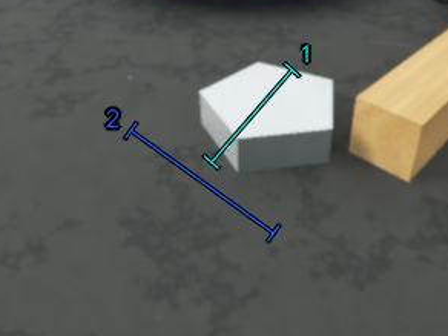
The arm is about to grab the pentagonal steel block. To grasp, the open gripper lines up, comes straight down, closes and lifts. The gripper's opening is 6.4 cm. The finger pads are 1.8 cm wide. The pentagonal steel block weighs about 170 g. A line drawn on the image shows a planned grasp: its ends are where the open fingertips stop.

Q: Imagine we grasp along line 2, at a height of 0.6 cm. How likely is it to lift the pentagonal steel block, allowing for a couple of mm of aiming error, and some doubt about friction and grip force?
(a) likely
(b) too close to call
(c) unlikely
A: c
